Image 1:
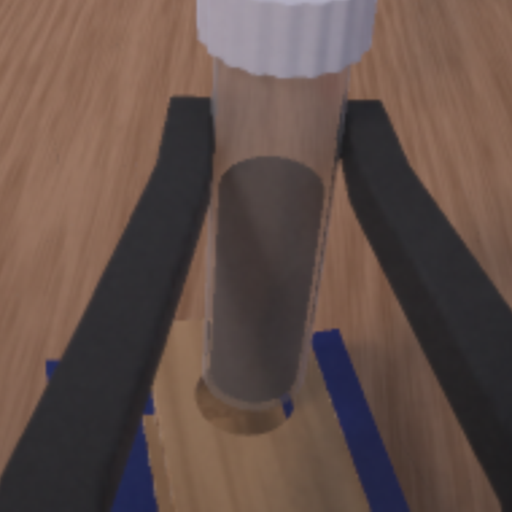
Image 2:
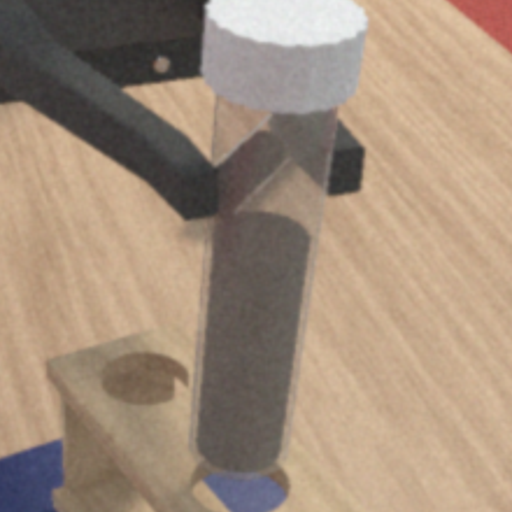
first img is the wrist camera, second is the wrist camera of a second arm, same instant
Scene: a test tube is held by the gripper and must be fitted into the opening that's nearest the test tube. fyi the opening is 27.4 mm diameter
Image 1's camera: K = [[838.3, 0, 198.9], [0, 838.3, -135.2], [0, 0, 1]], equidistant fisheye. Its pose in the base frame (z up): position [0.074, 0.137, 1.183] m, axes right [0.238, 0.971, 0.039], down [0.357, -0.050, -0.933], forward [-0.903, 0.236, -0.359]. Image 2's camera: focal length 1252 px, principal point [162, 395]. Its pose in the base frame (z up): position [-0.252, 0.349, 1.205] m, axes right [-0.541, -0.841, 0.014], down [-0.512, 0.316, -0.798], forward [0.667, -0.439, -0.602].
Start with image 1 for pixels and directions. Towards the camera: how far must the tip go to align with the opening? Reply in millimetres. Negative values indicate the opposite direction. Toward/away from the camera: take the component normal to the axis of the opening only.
-0.3
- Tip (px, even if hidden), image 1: [253, 372]
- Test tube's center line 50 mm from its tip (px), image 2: [255, 294]
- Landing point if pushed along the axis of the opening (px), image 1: [250, 396]
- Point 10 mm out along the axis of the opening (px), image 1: [248, 375]
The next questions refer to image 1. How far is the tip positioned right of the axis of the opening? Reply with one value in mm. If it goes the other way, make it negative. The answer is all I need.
1.2
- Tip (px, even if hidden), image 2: [238, 448]
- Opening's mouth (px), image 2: [240, 483]
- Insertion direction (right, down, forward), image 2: [-0.01, 0.80, 0.60]
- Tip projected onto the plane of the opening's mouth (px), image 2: [235, 483]
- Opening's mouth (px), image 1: [245, 394]
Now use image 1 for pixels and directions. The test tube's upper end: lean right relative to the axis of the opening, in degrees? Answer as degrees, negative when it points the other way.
-1
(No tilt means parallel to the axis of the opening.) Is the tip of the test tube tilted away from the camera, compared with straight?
No
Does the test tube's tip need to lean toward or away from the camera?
It needs to lean away from the camera.
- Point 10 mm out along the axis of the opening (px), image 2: [242, 455]
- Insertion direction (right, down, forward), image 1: [-0.04, 0.93, 0.36]
